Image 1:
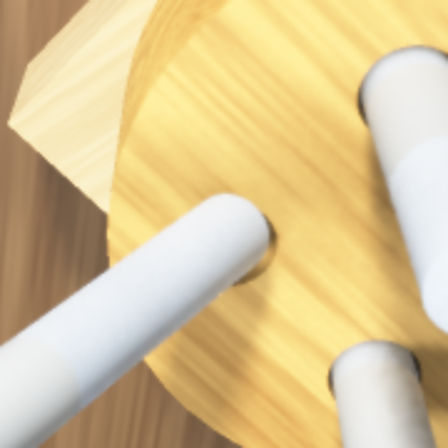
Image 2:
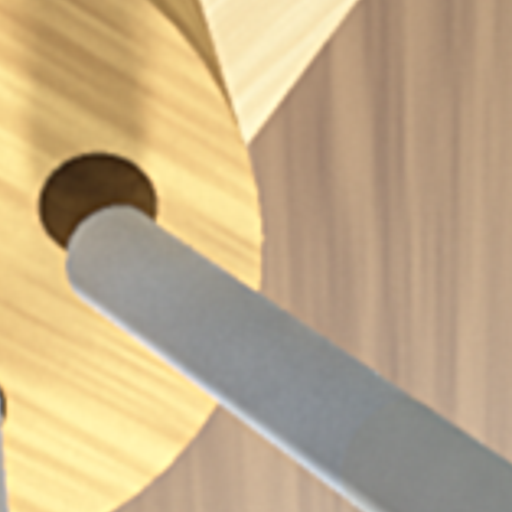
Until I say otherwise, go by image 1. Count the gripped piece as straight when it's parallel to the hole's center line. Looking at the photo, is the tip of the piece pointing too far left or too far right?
It's pointing too far right.
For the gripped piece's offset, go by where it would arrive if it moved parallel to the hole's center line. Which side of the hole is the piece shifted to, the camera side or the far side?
The camera side, 4.1 mm.
